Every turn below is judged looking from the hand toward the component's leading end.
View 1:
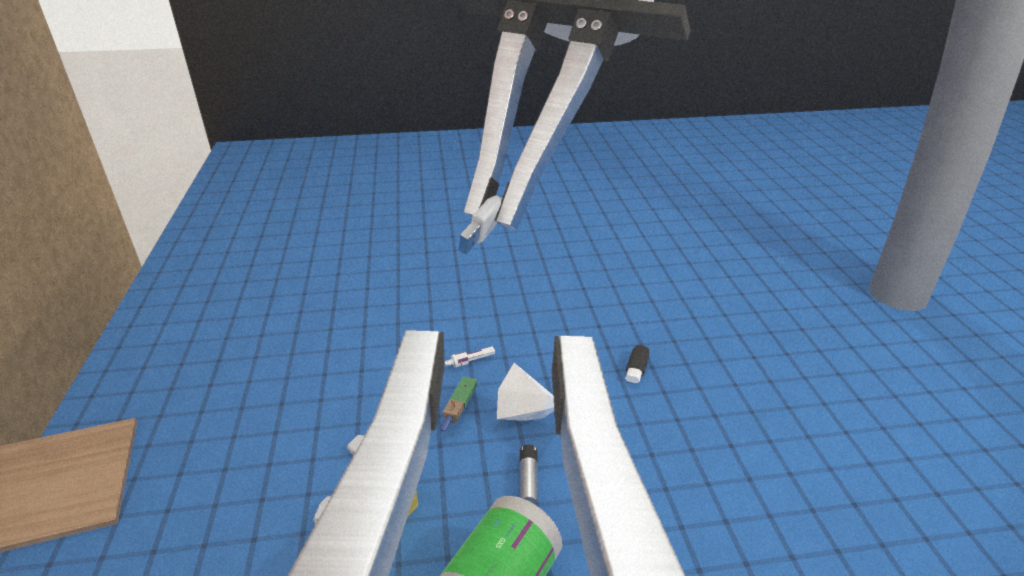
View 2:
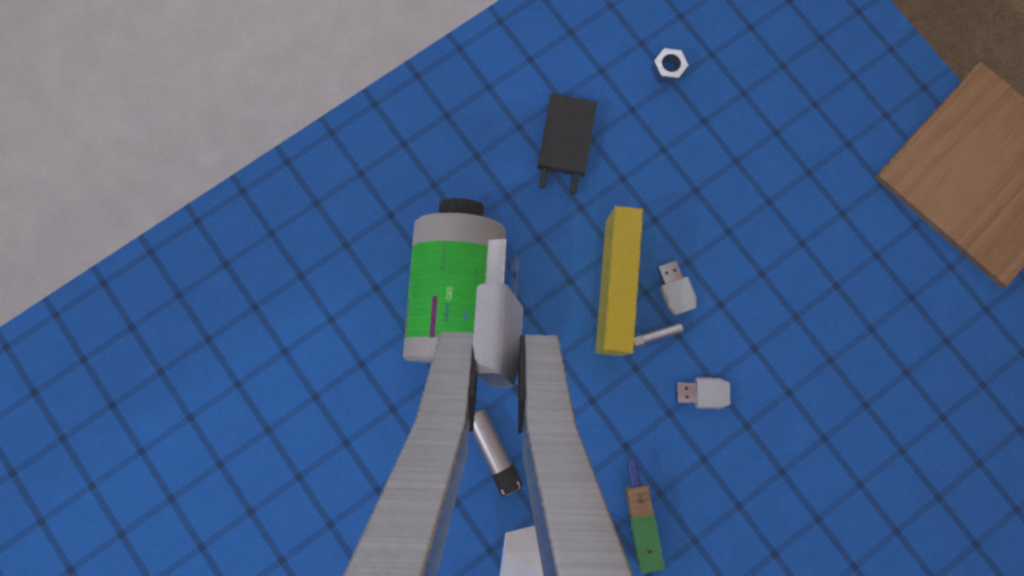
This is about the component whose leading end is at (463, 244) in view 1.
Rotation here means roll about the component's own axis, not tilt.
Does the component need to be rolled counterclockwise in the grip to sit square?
no
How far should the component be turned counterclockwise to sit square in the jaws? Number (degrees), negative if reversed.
-16
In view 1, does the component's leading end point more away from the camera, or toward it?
toward
